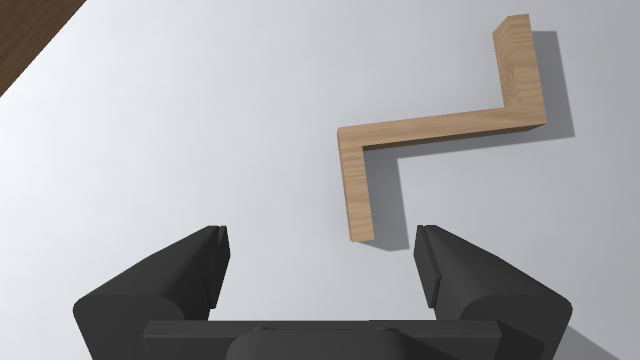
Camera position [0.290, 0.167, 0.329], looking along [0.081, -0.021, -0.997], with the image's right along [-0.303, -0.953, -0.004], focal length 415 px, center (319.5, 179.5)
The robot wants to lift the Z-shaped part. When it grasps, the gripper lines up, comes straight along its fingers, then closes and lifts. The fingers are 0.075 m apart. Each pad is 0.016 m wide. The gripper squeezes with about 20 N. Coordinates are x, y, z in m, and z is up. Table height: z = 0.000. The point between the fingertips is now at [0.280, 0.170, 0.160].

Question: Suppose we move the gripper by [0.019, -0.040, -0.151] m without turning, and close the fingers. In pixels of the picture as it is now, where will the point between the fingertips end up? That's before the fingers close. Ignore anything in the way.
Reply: [364, 188]

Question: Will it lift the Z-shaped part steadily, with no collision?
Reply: Yes.

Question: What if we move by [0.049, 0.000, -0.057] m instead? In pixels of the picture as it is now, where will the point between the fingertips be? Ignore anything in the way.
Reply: [295, 148]

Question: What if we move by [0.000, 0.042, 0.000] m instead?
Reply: [222, 272]

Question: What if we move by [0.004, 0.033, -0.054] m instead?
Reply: [260, 245]

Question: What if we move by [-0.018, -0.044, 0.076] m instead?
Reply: [538, 276]

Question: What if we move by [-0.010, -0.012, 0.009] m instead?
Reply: [361, 257]

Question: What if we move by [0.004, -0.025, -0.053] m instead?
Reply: [365, 212]

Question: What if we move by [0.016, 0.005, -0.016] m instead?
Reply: [300, 207]

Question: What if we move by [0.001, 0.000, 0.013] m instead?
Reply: [321, 240]
